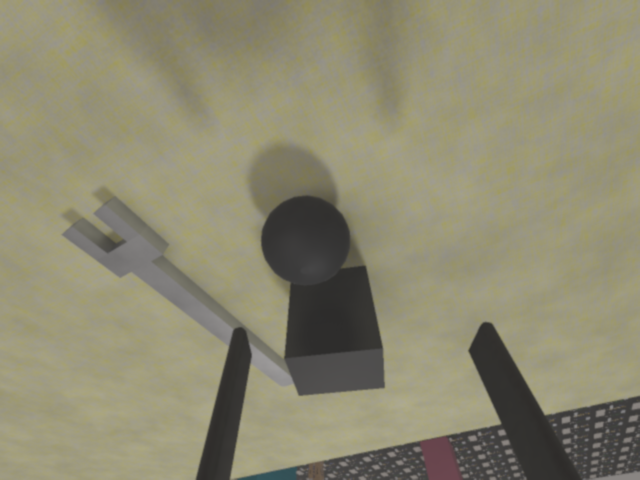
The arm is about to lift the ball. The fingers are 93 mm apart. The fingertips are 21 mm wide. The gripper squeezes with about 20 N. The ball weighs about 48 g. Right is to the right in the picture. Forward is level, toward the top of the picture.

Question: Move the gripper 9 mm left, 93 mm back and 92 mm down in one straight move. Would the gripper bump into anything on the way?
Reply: No

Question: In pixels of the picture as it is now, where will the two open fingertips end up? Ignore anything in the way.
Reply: [272, 312] and [383, 310]

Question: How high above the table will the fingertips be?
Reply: 6 mm

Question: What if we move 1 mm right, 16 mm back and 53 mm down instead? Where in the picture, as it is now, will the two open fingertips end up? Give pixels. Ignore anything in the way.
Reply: [270, 279] and [427, 276]

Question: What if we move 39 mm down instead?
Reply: [262, 276] and [441, 272]

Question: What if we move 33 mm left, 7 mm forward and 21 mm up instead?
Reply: [142, 382] and [410, 376]

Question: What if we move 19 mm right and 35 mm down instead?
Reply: [299, 280] and [480, 276]

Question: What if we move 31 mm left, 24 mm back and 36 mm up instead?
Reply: [157, 466] and [409, 459]

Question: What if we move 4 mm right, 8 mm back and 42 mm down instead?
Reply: [272, 282] and [443, 279]

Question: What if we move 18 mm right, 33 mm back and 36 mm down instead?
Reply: [298, 321] and [459, 317]

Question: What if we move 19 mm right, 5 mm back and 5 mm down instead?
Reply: [297, 337] and [507, 333]
